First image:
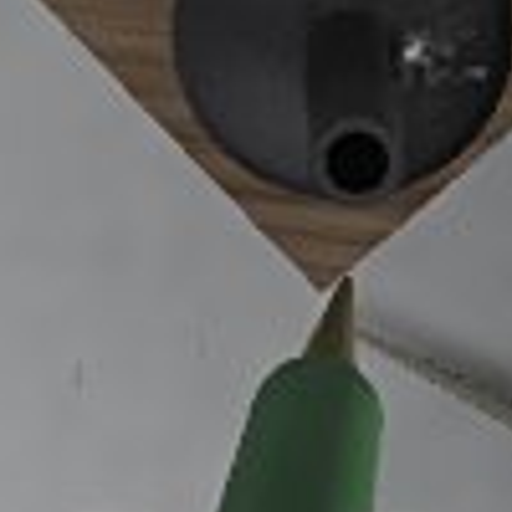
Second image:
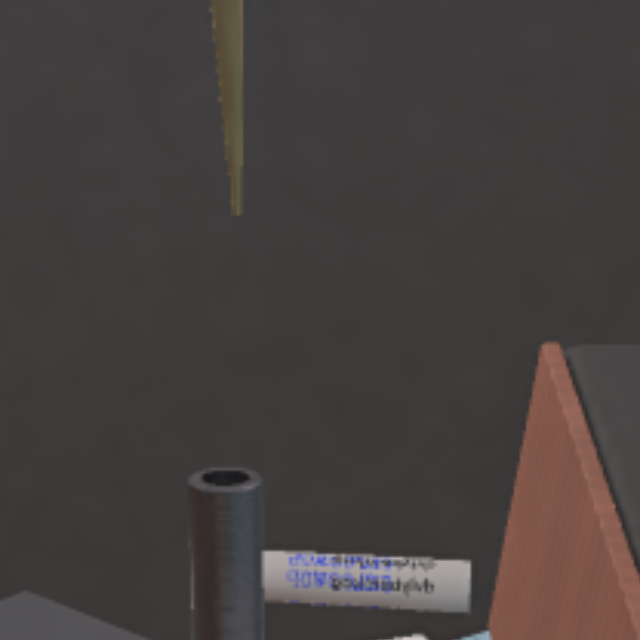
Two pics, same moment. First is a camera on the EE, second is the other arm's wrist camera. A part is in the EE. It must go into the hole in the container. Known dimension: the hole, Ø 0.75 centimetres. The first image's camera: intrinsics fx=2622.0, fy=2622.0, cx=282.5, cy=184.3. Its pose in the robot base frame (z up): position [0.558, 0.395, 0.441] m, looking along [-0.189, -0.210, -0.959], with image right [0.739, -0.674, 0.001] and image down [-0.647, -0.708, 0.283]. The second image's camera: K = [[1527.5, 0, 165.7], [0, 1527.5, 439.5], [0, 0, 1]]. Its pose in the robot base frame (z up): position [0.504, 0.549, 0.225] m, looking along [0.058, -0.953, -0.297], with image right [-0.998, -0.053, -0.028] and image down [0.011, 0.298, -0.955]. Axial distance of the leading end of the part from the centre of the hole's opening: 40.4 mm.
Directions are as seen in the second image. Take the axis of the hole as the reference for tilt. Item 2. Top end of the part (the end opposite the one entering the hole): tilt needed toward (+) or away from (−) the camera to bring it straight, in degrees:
-7.9°
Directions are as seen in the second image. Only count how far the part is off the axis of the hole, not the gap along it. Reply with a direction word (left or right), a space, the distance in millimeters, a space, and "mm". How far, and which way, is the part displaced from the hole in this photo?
right 2 mm
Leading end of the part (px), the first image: [346, 282]
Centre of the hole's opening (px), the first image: [356, 162]
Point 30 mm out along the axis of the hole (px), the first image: [365, 241]
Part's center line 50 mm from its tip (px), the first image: [320, 402]
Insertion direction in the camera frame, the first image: [0.00, -0.28, 0.96]
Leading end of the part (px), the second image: [237, 214]
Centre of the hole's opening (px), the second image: [225, 477]
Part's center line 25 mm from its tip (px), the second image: [228, 38]
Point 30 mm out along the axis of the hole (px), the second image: [222, 284]
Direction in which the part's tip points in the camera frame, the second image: [0.07, 0.90, 0.42]
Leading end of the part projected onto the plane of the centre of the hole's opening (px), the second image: [241, 479]
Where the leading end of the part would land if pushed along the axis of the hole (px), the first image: [337, 171]
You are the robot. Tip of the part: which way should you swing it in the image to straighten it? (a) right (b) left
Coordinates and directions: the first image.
b
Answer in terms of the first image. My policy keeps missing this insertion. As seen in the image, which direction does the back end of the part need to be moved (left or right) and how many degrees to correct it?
Right, 3.2 degrees
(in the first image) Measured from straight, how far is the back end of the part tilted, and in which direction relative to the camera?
7.5°, toward the camera
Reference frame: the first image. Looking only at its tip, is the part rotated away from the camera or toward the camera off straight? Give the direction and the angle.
Away from the camera, 7.5°
